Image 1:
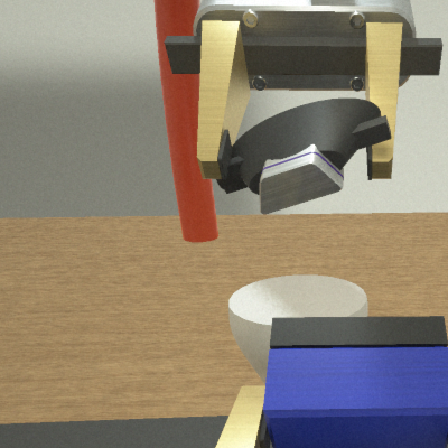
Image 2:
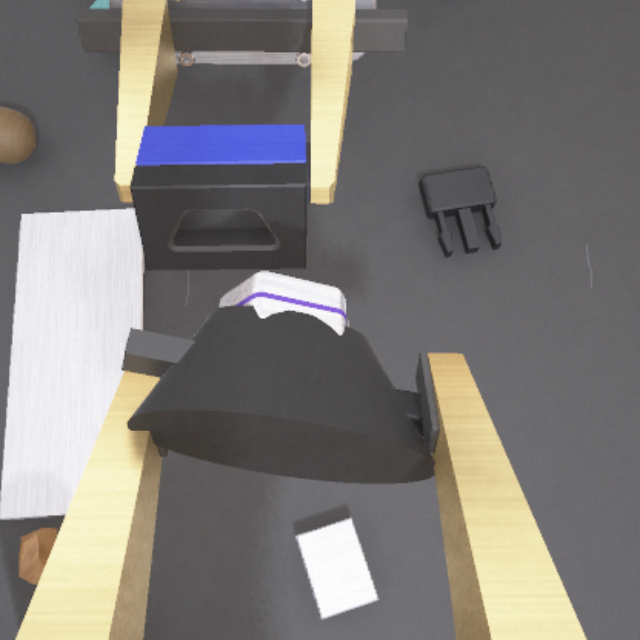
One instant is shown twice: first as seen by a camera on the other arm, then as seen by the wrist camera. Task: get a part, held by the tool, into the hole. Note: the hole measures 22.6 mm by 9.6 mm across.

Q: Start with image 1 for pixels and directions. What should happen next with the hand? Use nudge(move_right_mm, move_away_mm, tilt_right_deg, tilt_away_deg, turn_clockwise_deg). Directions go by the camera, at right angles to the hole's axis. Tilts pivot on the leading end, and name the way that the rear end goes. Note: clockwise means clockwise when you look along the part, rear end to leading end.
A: nudge(15.9, 15.2, -2, -7, -19)
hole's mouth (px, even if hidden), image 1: (358, 349)
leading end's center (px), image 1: (294, 187)
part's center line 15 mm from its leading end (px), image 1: (299, 159)
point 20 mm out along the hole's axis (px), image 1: (356, 286)
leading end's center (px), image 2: (292, 296)
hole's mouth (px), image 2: (222, 230)
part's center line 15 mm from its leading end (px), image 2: (291, 373)
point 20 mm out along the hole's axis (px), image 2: (216, 295)
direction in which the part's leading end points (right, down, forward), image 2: [0.01, -0.81, 0.59]
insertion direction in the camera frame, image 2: [-0.01, -0.73, 0.68]
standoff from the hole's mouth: 0.0374 m
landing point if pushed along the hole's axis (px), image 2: (291, 164)
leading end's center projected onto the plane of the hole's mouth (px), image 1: (284, 299)
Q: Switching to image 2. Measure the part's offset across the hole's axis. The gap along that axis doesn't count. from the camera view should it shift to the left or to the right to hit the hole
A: to the left
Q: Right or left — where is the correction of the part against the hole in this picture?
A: Left
